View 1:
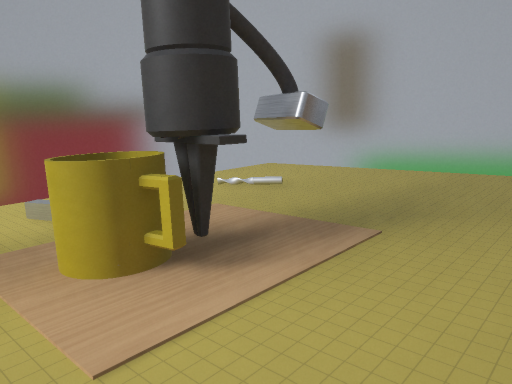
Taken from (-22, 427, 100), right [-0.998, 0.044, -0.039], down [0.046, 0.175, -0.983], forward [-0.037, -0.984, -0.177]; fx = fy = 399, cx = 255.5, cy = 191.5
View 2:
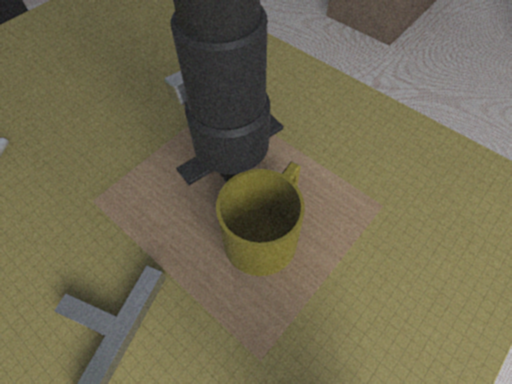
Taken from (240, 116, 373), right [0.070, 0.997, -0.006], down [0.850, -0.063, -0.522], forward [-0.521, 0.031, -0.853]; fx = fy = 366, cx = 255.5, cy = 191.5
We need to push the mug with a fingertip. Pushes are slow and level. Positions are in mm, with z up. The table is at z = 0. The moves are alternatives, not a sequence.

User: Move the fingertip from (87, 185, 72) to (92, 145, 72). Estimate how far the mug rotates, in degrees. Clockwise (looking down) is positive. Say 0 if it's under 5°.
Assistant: 25

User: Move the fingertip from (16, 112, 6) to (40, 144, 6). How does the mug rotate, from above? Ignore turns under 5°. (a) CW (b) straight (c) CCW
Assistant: a

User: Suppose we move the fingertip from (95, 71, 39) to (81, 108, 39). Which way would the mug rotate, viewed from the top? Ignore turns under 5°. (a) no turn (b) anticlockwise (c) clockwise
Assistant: a

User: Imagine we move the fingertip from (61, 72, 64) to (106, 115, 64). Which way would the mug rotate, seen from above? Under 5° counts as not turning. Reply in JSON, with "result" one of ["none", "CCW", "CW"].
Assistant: {"result": "CCW"}

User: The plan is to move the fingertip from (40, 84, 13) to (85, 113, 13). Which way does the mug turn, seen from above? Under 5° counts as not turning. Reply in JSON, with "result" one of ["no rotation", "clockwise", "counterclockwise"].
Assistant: {"result": "counterclockwise"}

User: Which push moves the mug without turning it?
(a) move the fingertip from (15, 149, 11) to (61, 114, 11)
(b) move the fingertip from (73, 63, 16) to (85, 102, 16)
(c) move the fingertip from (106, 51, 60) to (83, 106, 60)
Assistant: (c)

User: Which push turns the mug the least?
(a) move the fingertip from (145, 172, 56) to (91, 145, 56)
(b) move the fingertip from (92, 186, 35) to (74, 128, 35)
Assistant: (a)
